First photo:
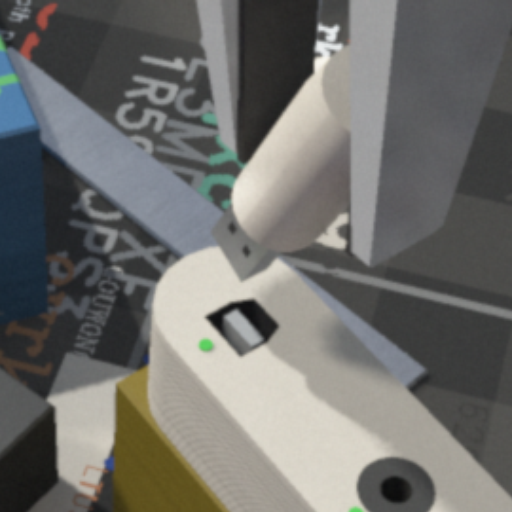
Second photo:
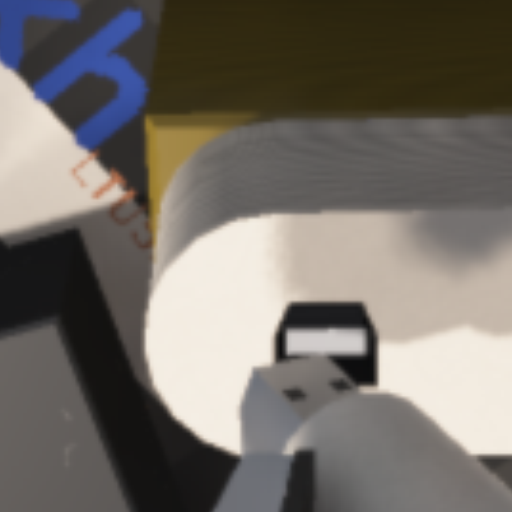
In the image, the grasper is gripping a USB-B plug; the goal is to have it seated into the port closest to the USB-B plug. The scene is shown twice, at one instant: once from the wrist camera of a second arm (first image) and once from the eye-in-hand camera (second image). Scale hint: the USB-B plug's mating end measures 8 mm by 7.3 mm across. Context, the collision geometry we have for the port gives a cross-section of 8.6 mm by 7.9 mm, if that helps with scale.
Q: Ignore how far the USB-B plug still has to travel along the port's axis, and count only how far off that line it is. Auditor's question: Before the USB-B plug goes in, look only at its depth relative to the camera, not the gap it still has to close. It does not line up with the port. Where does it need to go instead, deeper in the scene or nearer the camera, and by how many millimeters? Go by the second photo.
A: Deeper in the scene, 1.5 mm

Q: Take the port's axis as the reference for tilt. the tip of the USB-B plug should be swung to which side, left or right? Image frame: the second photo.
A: right

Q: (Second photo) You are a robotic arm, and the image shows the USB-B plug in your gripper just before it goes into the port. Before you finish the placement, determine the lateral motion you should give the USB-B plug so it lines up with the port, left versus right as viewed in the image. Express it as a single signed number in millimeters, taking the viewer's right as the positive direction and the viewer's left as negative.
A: +3.2 mm
